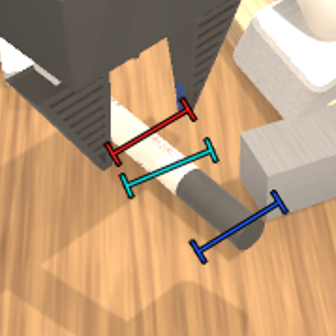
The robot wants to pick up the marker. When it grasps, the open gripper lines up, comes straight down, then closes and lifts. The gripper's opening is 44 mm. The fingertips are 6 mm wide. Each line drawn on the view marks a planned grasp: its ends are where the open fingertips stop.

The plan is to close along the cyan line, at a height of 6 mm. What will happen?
It's held firmly, and lifts cleanly.
